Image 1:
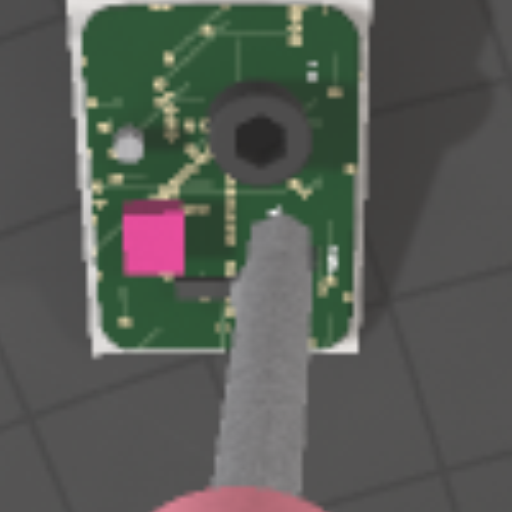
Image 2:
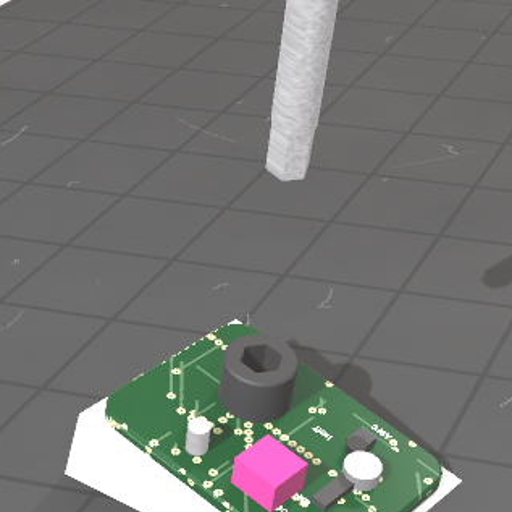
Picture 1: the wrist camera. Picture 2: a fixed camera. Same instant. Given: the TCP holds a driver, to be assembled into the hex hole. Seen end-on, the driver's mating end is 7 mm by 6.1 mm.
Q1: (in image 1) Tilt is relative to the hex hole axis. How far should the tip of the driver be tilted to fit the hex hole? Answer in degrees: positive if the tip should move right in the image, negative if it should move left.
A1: -7°

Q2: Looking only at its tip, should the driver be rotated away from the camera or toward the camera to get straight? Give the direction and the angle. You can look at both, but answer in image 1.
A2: Away from the camera, 3°

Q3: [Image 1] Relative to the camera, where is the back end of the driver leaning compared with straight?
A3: Away from the camera
